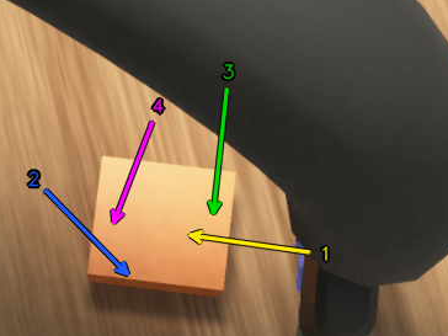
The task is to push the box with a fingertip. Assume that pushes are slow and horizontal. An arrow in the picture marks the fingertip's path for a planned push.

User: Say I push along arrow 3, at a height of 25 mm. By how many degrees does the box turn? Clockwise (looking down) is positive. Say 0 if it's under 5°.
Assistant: 20
